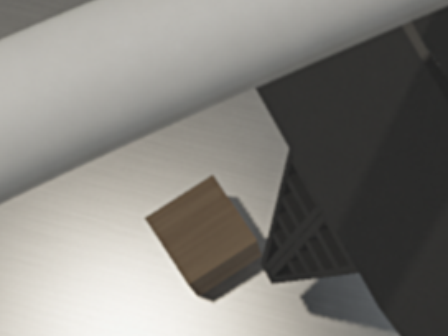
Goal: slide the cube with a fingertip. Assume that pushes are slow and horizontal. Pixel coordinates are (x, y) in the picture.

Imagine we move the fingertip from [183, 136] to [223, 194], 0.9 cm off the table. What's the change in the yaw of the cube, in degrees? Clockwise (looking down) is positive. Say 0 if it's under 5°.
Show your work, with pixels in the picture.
In the picture, it goes mostly down.
The center of mass is at [204, 237].
The push's line passes right of the center of mass.
Pushing down, right of the center of mass, turns it clockwise.
Answer: 25
